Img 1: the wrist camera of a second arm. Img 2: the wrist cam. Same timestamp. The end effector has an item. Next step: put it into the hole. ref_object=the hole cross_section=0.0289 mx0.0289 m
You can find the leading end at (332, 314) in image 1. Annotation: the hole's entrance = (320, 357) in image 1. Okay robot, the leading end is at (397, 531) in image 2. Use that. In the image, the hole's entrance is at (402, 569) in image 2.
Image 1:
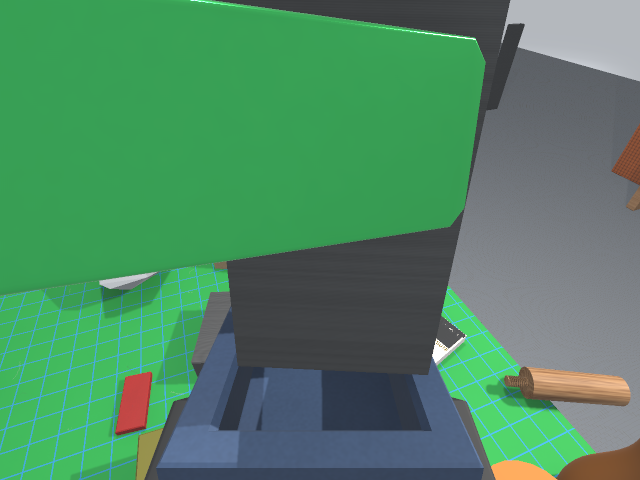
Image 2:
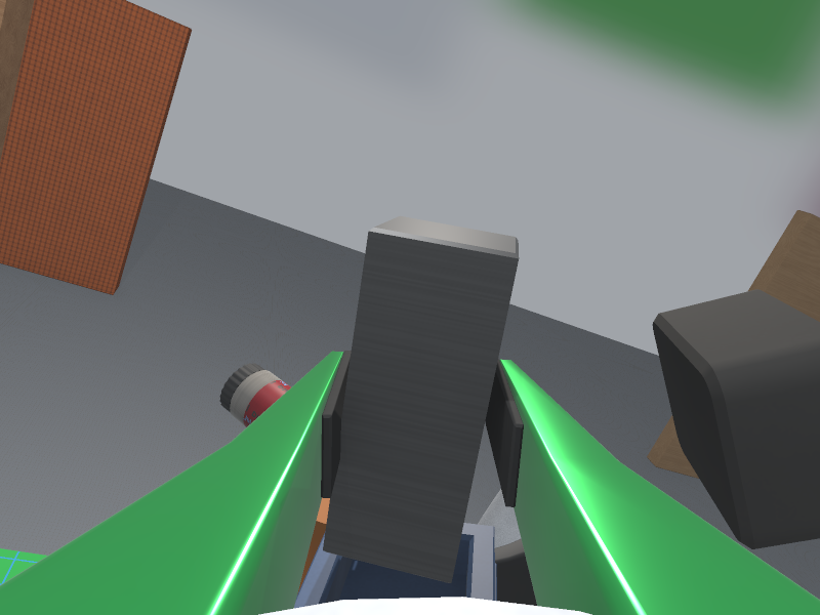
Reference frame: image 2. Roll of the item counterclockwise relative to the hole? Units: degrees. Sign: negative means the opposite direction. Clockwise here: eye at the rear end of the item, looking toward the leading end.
-2

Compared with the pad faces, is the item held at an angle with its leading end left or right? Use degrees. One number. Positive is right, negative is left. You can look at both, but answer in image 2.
-6

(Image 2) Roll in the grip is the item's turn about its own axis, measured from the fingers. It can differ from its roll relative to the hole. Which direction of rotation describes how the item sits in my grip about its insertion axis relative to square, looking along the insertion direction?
Clockwise

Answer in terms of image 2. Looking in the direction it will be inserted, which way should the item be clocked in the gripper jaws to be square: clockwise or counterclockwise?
Counterclockwise

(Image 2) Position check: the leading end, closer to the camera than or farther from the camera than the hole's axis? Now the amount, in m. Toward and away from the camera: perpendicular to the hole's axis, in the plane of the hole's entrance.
Farther, 0.0024 m

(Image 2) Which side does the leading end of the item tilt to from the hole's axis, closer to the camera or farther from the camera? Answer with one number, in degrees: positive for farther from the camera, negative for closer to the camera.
-1

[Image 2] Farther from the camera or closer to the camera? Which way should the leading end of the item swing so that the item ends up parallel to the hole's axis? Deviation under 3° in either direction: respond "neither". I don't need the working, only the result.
neither

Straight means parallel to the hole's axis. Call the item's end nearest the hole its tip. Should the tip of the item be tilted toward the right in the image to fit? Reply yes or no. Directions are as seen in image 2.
yes

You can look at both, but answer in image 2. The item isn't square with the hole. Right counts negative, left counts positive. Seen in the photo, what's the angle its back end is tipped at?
-6°

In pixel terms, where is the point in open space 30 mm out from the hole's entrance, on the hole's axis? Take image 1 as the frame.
(320, 193)

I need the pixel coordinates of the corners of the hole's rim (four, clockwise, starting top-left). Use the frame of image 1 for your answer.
(253, 314), (386, 314), (422, 425), (217, 425)

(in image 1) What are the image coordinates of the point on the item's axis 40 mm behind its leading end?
(345, 60)

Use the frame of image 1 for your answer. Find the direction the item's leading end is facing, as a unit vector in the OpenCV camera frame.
[-0.02, 0.90, 0.44]

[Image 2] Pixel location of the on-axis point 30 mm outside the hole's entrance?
(408, 447)

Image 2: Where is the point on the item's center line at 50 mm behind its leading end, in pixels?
(435, 319)

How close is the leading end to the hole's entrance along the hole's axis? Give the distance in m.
0.0078 m

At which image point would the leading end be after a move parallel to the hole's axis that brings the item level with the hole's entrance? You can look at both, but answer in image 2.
(396, 561)

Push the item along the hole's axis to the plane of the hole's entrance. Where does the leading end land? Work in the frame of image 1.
(332, 351)

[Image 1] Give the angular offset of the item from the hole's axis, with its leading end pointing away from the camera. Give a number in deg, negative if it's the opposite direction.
6

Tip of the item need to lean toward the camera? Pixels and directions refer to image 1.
Yes

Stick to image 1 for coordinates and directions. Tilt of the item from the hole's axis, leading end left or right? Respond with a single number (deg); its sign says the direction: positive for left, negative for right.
2

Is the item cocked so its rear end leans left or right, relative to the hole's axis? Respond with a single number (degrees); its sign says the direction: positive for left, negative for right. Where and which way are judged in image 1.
-2
